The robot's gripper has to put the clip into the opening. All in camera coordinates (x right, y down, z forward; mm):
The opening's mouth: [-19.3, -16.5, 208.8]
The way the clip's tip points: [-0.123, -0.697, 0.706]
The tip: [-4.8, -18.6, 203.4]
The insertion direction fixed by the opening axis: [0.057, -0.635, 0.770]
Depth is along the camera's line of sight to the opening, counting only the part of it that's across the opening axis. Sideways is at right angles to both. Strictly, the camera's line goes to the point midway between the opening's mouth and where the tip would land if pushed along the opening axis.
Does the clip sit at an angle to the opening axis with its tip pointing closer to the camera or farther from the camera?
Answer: closer

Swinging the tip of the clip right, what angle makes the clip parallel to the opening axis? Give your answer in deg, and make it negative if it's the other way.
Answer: 11

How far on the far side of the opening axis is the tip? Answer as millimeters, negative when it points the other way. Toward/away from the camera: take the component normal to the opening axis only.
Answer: -8

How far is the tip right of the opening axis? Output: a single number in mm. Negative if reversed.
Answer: 13
